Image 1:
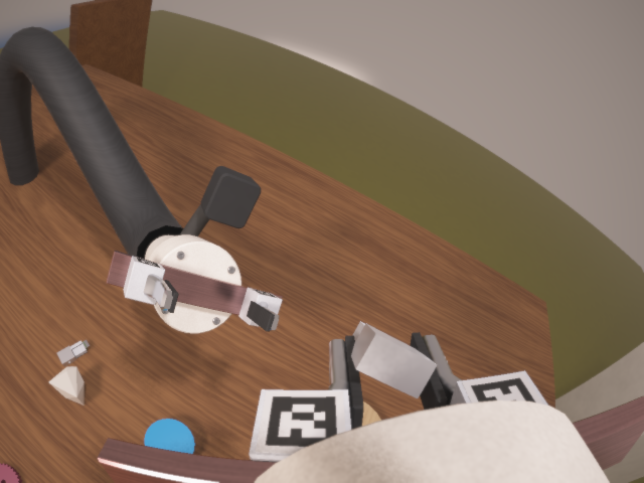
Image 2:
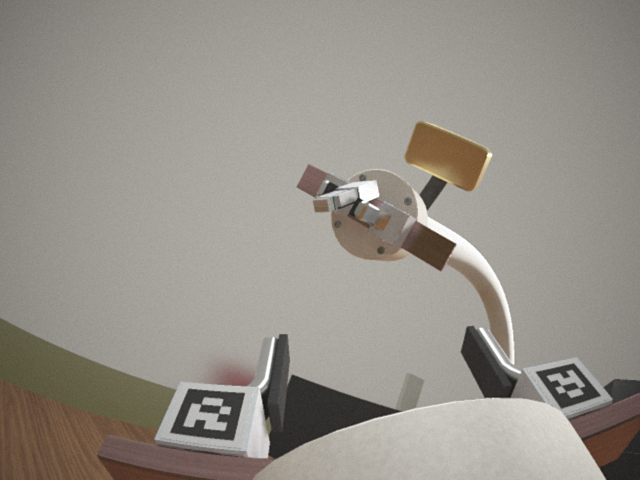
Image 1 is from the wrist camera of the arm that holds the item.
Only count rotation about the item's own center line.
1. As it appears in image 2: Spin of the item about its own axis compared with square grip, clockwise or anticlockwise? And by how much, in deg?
Anticlockwise, 30°
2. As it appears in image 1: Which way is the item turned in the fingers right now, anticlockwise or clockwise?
Clockwise
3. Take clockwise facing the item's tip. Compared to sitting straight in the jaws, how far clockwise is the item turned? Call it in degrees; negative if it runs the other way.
-30
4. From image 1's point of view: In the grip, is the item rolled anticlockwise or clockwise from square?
Clockwise
